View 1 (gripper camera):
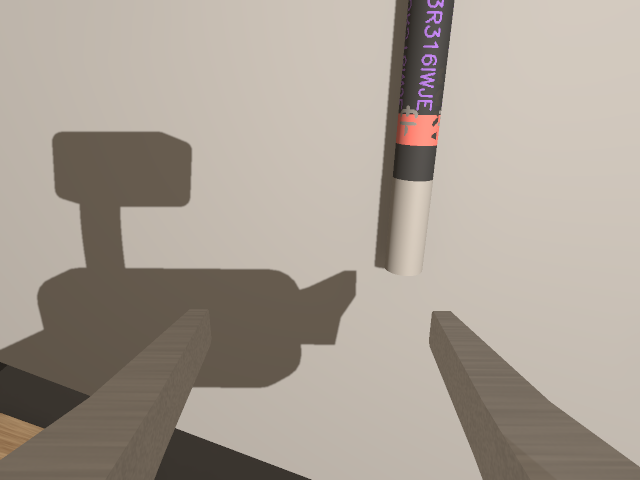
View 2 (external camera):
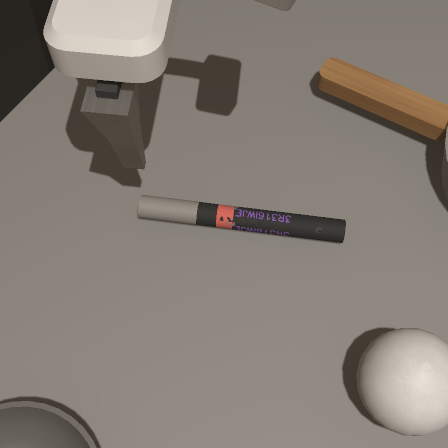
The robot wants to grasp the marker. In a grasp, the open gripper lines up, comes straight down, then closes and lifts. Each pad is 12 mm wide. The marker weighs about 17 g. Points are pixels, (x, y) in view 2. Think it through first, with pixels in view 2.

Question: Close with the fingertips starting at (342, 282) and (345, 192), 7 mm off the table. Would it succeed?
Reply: Way in: clear.
The fingers overlap it by 9 mm from their tips.
Width at the pads: 15 mm
Once gripped, the pads press on it head-on.
Weight: about 17 g
Center of mass: (240, 218), 69 mm horizontally from the middle of where it's gripped
The pads can hold that.
Answer: Yes
